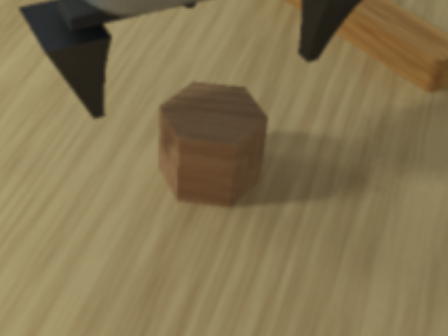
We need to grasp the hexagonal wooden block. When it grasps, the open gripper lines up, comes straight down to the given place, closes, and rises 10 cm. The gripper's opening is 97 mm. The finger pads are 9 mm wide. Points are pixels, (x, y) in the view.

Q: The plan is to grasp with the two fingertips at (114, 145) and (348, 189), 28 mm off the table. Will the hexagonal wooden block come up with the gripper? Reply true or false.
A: false
